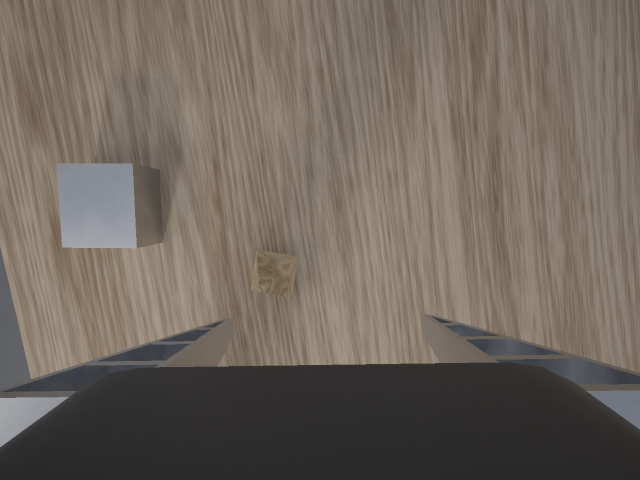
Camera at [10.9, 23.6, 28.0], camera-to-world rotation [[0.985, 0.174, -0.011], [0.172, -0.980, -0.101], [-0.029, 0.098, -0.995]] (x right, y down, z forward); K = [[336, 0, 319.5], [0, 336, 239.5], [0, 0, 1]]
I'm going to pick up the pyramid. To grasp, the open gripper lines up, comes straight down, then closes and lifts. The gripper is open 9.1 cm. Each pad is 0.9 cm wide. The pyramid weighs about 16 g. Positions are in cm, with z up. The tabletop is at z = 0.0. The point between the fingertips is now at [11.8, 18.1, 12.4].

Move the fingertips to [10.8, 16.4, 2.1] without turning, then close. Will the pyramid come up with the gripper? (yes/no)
no
